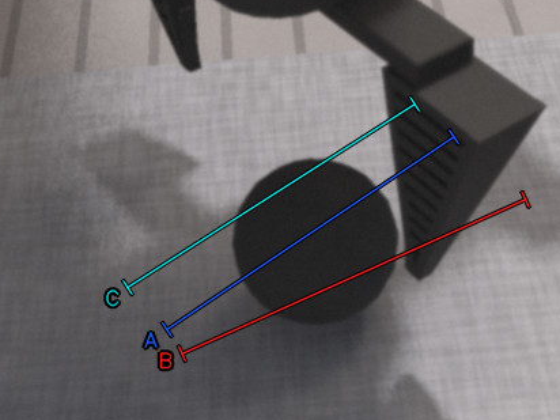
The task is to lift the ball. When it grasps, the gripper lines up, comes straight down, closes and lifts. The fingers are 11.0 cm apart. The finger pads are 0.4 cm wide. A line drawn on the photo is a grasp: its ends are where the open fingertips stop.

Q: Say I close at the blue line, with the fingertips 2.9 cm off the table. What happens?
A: It's held firmly, and lifts cleanly.
